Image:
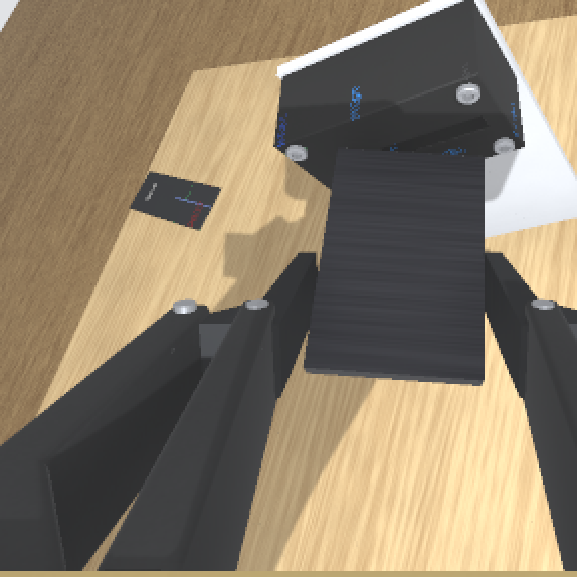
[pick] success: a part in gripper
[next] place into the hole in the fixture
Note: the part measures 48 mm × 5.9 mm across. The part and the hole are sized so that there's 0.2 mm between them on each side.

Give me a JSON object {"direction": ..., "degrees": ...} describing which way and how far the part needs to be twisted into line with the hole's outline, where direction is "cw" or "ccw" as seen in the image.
{"direction": "ccw", "degrees": 29}

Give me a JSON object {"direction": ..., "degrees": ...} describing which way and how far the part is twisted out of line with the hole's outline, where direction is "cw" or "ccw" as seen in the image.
{"direction": "cw", "degrees": 29}

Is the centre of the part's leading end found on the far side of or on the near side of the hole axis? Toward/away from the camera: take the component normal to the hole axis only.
Far side

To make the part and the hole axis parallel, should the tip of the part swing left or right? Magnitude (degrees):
Left, 4 deg

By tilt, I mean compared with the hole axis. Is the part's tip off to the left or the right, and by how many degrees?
The right, 4°

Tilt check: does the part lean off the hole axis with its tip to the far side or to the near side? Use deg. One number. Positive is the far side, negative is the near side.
3

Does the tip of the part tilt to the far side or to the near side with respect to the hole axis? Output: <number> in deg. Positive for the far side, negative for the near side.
3
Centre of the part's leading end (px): (410, 157)
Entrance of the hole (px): (416, 143)
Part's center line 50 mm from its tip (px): (399, 297)
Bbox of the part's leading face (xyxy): [337, 147, 484, 166]
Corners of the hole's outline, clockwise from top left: (349, 158), (481, 116), (489, 127), (359, 167)
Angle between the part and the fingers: 48 deg
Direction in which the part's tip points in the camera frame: [0.07, -0.86, 0.51]
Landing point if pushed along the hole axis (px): (410, 149)
